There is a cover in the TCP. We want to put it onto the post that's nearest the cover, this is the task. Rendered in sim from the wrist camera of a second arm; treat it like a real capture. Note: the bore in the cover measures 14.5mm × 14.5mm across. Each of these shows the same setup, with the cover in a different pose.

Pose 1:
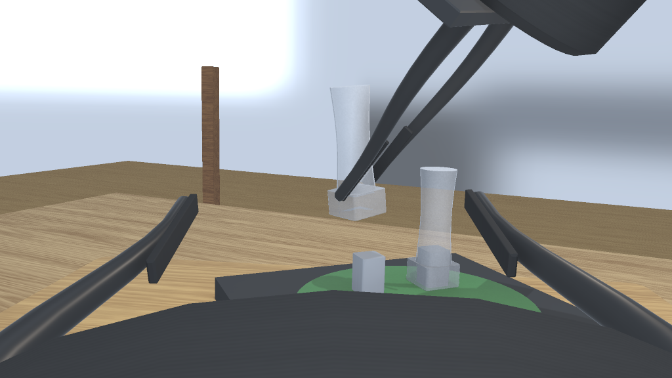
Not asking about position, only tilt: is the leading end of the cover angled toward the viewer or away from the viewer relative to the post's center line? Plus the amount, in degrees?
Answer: away, 3°
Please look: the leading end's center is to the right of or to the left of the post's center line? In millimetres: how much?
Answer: left, 6.7 mm
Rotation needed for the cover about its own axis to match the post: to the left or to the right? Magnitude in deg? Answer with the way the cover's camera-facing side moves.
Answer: left, 15°
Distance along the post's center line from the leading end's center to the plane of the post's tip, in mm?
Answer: 22.9 mm

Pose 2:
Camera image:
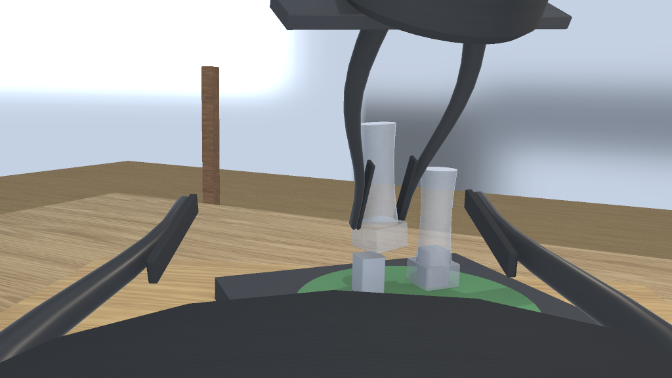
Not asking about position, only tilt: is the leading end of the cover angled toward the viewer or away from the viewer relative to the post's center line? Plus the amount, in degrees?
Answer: away, 2°
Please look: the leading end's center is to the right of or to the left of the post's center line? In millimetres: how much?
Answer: right, 5.4 mm
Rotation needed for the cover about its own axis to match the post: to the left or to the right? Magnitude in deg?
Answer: left, 14°
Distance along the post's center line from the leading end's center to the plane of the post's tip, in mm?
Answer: 4.5 mm

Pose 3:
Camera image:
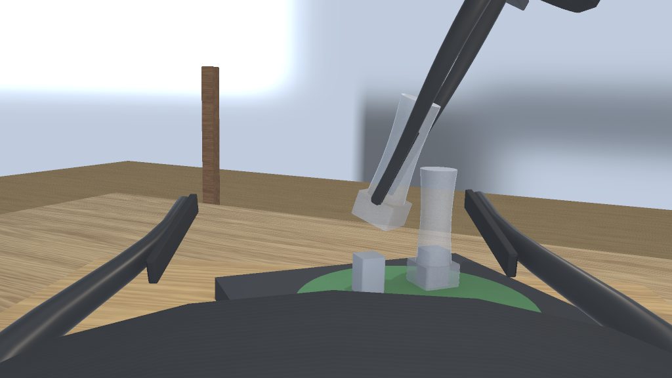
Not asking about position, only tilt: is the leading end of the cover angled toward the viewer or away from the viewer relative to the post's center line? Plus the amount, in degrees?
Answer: away, 7°
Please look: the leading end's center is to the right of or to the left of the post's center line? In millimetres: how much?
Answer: right, 3.8 mm
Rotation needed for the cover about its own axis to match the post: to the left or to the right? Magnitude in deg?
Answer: left, 33°
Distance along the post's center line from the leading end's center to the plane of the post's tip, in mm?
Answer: 19.8 mm

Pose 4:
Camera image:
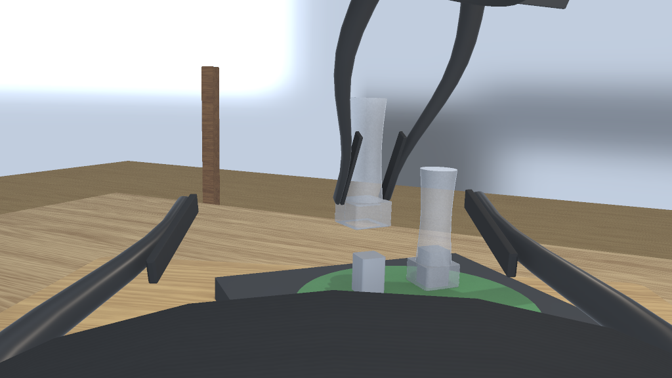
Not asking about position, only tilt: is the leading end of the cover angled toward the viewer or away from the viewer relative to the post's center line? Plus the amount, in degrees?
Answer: 0°
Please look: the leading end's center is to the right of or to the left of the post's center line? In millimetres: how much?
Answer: left, 4.0 mm
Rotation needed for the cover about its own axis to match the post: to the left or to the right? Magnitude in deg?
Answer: left, 7°
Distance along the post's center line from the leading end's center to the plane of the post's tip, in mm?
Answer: 17.2 mm

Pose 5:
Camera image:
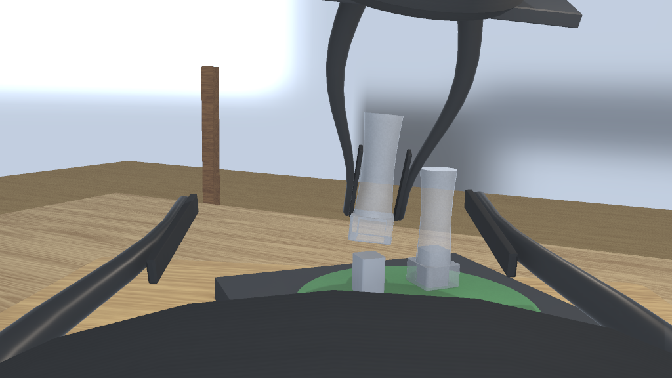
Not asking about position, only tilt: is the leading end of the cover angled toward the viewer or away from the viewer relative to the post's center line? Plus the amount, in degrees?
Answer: toward, 2°
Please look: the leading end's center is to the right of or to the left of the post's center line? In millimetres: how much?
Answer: right, 0.5 mm
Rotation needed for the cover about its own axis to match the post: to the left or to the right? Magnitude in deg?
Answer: right, 31°
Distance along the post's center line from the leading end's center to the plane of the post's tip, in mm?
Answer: 9.4 mm

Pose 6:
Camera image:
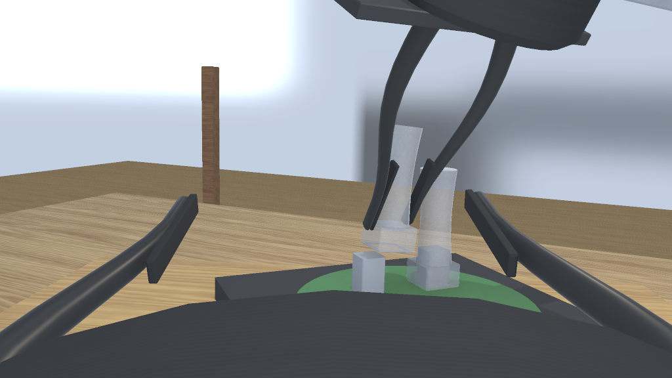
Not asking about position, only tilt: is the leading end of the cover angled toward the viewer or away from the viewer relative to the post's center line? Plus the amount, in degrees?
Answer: toward, 3°
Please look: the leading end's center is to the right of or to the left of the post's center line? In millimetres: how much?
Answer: right, 9.3 mm
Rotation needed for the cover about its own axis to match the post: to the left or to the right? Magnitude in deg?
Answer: 0°
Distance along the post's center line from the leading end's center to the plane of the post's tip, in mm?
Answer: 3.7 mm
